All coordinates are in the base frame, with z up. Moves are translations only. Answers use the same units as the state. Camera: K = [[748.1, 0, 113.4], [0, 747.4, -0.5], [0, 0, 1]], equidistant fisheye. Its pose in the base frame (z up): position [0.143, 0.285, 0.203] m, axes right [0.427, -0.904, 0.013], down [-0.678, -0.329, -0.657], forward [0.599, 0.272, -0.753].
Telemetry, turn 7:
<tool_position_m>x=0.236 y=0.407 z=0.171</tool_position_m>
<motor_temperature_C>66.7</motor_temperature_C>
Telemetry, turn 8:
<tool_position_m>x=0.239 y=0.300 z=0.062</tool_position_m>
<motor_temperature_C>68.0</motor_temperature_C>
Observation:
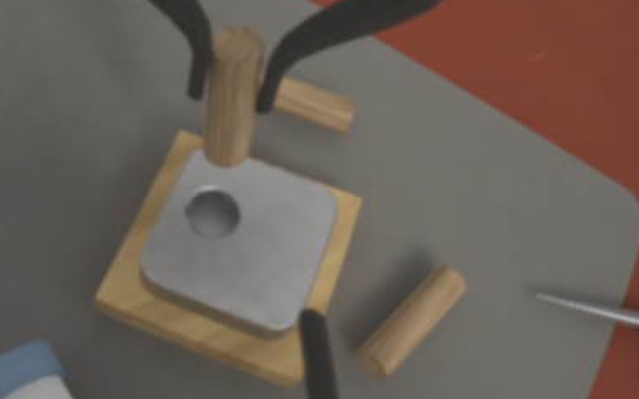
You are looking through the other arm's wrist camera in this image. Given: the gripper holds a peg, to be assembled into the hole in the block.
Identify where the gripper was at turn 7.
x=0.236 y=0.407 z=0.171
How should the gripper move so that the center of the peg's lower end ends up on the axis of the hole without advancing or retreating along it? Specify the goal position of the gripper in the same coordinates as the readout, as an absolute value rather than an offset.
x=0.232 y=0.298 z=0.062
